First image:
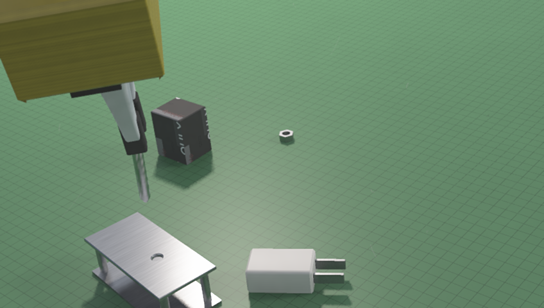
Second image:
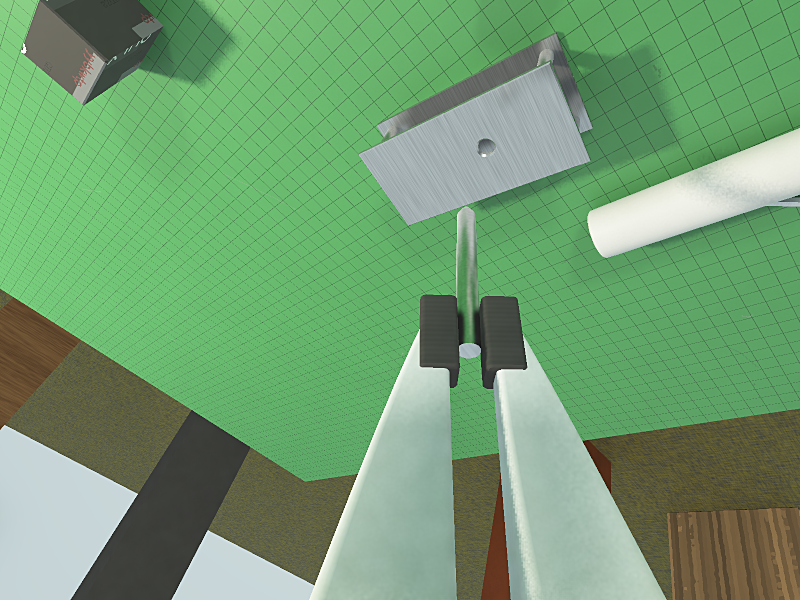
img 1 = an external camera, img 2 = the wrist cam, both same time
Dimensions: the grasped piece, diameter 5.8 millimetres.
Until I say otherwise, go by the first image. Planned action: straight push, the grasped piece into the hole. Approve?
Not yet. Tilt the grasped piece's back end 11.7° away from the viewer, pivoting on its tip. Then guide it straight in.
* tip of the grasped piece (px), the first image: [145, 200]
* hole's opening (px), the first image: [157, 257]
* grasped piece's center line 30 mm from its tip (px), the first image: [138, 159]
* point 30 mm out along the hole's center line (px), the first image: [148, 212]
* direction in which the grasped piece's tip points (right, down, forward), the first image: [0.03, 0.75, 0.66]
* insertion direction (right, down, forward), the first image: [0.09, 0.86, 0.50]
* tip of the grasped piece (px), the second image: [466, 209]
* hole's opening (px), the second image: [485, 147]
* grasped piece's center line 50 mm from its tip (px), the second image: [468, 329]
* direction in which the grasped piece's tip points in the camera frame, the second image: [0.06, -0.72, 0.69]
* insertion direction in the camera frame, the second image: [0.26, -0.72, 0.64]
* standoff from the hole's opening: 37.7 mm
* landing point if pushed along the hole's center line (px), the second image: [486, 147]
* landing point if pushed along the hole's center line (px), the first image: [157, 257]
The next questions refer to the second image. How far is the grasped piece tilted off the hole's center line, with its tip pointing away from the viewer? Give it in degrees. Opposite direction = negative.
4.0
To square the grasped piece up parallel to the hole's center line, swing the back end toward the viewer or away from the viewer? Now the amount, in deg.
away, 4.0°
